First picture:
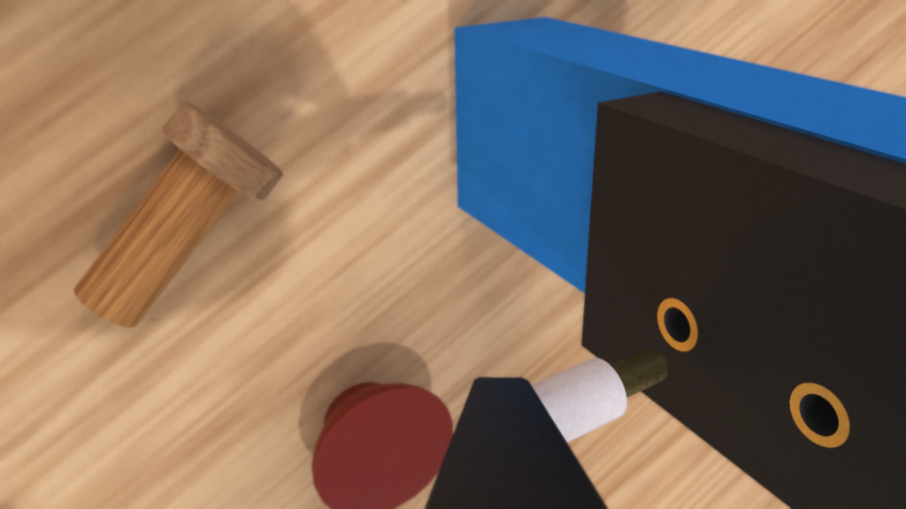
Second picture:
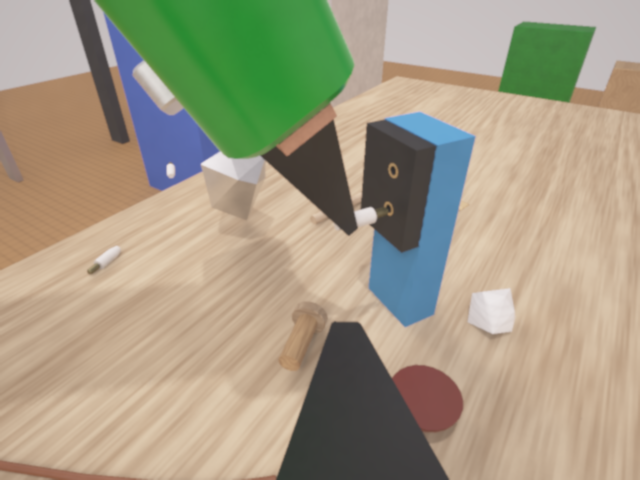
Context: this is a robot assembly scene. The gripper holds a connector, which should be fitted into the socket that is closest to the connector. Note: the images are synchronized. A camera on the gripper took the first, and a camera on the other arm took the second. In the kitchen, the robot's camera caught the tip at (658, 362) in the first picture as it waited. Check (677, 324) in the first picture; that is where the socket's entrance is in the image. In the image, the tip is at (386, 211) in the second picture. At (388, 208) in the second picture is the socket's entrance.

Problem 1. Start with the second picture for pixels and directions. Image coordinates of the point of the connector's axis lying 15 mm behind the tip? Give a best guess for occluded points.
(366, 216)
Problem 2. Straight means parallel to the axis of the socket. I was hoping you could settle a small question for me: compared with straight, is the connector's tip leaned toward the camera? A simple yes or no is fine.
No
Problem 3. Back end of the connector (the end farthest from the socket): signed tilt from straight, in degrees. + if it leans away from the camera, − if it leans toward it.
-3°
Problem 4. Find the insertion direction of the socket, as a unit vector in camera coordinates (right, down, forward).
[0.88, -0.27, 0.38]
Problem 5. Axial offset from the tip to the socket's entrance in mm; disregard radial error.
5 mm
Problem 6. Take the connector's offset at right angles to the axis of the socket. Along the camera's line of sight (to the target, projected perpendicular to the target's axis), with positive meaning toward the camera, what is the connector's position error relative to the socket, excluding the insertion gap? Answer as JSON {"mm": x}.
{"mm": 5}
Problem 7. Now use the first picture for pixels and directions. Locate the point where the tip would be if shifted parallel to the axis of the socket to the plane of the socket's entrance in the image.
(682, 353)
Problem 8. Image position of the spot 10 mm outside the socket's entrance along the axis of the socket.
(628, 342)
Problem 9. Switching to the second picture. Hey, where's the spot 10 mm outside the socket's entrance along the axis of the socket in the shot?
(375, 212)
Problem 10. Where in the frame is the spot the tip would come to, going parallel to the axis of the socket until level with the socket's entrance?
(393, 209)
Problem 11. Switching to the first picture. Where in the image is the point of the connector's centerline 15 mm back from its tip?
(584, 397)
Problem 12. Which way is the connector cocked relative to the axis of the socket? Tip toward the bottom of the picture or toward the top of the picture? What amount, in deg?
up, 3 degrees
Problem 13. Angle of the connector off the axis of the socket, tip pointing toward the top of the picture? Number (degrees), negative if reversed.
3
